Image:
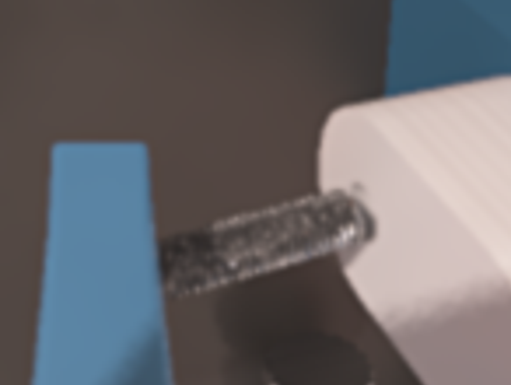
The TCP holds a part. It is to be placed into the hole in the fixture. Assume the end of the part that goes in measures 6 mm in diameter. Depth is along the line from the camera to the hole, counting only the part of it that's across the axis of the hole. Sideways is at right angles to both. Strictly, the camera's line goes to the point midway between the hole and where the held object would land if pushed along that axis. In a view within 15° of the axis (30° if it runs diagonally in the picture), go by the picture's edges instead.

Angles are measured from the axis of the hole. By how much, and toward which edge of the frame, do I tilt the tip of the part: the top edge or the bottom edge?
3° toward the bottom edge

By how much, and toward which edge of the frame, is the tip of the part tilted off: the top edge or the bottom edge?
3° toward the top edge
